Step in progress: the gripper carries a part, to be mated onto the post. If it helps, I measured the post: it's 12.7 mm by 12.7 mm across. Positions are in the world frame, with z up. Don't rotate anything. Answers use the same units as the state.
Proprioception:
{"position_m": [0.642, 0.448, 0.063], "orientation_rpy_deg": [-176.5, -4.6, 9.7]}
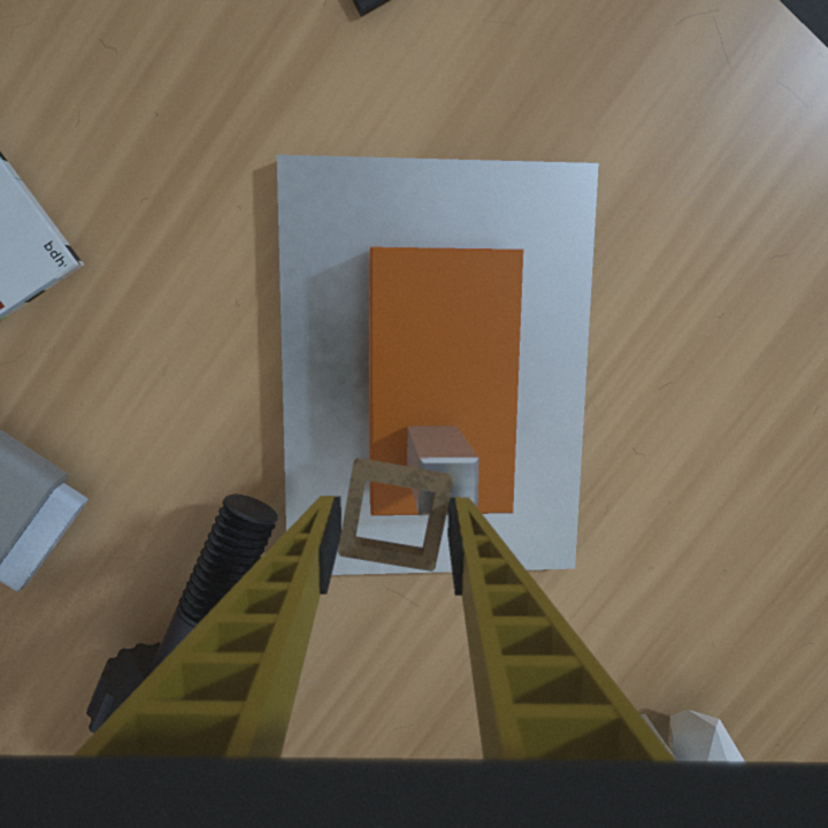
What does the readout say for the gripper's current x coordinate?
0.642 m
